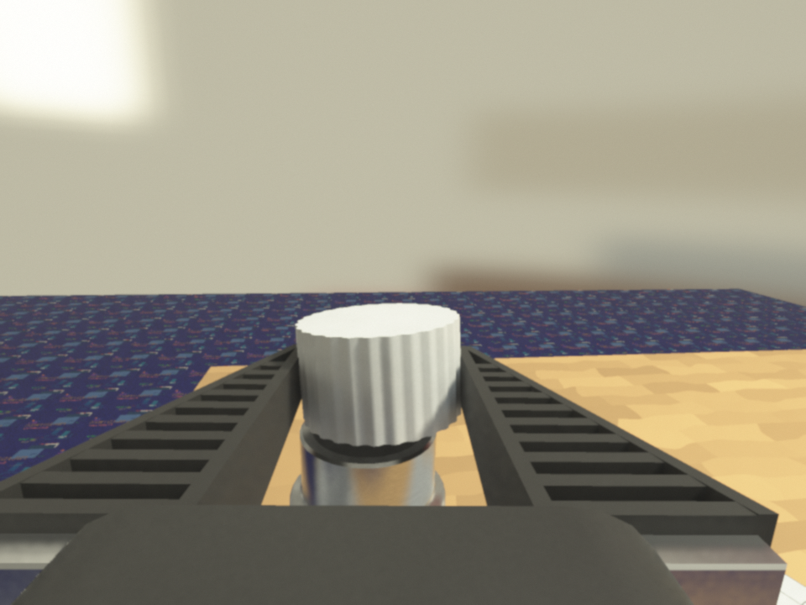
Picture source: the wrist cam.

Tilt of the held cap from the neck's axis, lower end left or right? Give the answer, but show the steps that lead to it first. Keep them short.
Lower end at (383, 408)
20 mm back along its center line: (379, 345)
If it were straight, that would be at (383, 347)
The difference has a component of 4.2 px left
At about 3.37 px/mm, that's 4.2 / 3.37 = 1.2 mm
Its tail end leans asin(1.2 / 20) = 3° that way, so its lower end points right
Answer: right
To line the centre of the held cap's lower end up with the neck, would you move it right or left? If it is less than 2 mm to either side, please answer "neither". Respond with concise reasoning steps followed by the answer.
Lower end at (383, 408), neck at (368, 425)
Gap along the axis ≈ 5.3 mm
Pushed straight on, it lands at (383, 424)
Its miss has a component of 14.3 px right
Scale that way ≈ 3.25 px/mm
Offset = 14.3 / 3.25 = 4.4 mm
Answer: left
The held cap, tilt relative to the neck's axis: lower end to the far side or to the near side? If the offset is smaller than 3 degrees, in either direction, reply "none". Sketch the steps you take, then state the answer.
Lower end at (383, 408)
20 mm back along its center line: (379, 345)
If it were straight, that would be at (383, 347)
The difference has a component of 2.0 px to the far side
At about 1.16 px/mm, that's 2.0 / 1.16 = 1.7 mm
Its tail end leans asin(1.7 / 20) = 5° that way, so its lower end points to the near side
Answer: near side
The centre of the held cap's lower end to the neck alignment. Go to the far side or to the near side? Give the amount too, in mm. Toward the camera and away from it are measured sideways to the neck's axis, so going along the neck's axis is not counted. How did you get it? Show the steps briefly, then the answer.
Lower end at (383, 408), neck at (368, 425)
Gap along the axis ≈ 5.3 mm
Pushed straight on, it lands at (383, 424)
Its miss has a component of 0.9 px to the far side
Scale that way ≈ 1.65 px/mm
Offset = 0.9 / 1.65 = 0.5 mm
Answer: near side, 0.5 mm
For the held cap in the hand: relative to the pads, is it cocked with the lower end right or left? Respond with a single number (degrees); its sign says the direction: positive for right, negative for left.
+4
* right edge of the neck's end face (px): (433, 424)
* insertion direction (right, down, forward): [-0.02, 0.97, 0.25]
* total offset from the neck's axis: 4.4 mm
